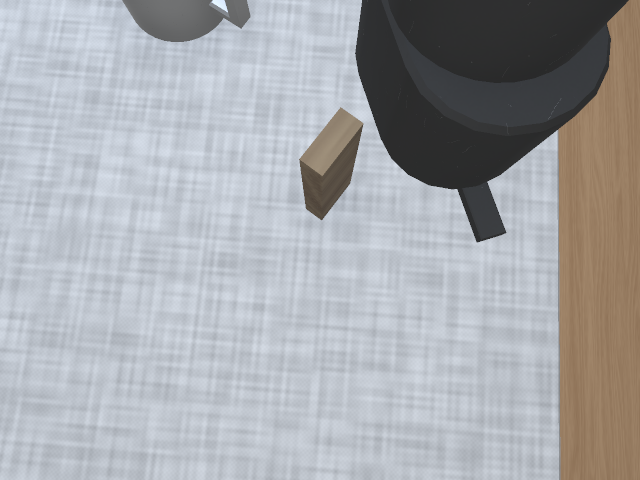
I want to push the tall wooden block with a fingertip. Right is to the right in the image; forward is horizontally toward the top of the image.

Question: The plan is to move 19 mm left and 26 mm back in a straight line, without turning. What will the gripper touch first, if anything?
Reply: Nothing
